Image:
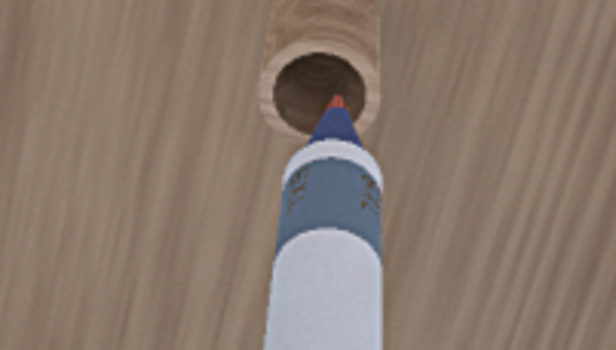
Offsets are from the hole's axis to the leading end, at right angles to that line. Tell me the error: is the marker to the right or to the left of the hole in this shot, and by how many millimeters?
To the right, 2.6 millimeters

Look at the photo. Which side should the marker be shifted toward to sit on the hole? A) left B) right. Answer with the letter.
A

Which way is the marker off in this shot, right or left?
It's off to the right.

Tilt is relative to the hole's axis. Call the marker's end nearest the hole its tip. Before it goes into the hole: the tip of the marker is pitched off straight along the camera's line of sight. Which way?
Toward the lens

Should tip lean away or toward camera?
away
